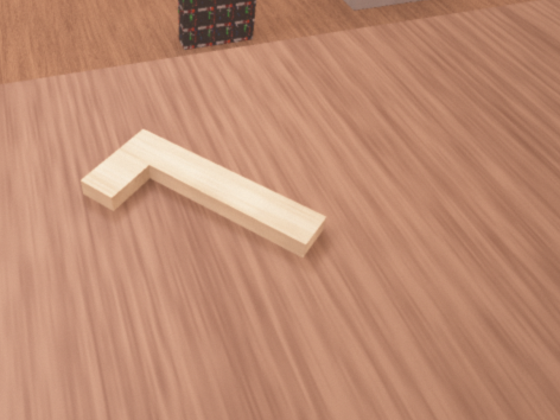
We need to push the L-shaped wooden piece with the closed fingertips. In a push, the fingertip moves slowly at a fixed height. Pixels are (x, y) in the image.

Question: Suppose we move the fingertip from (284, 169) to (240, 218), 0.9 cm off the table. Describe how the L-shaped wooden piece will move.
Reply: It slides, and turns clockwise by about 25° (seen from above).
